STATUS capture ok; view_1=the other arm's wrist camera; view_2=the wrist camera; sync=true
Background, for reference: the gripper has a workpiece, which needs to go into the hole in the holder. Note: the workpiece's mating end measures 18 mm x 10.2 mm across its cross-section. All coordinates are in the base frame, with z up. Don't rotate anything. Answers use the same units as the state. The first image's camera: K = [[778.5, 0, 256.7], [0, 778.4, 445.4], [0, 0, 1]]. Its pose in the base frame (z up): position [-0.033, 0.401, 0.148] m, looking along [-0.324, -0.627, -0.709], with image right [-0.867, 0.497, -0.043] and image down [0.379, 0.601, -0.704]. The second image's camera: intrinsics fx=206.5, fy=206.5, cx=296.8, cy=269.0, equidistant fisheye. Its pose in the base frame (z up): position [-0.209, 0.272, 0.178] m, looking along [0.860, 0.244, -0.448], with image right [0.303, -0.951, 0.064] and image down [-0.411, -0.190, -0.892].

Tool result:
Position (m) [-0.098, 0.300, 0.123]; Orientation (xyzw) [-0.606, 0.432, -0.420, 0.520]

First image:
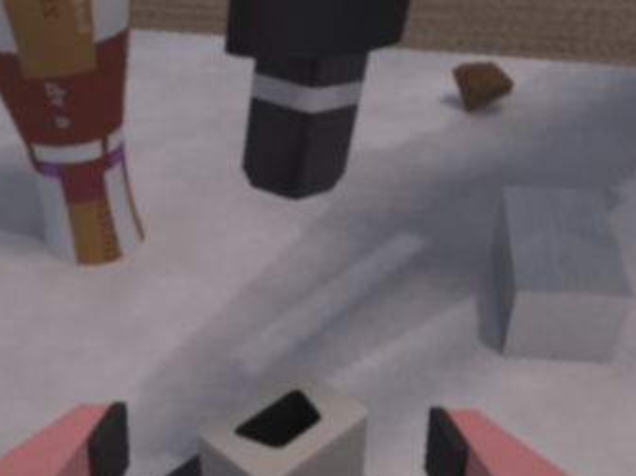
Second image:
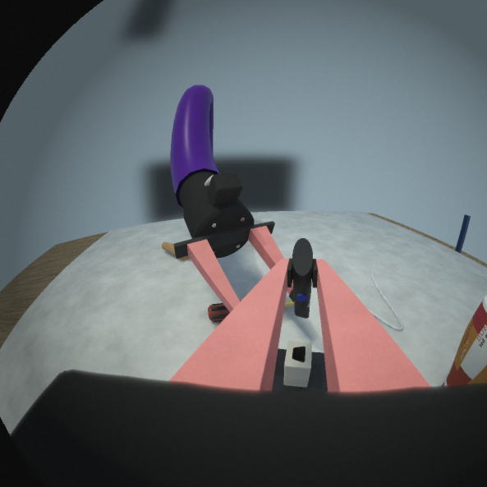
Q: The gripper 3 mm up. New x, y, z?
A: [-0.098, 0.300, 0.126]
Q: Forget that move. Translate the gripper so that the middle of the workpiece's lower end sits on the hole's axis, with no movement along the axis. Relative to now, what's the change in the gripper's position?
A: [0.004, -0.001, 0.000]
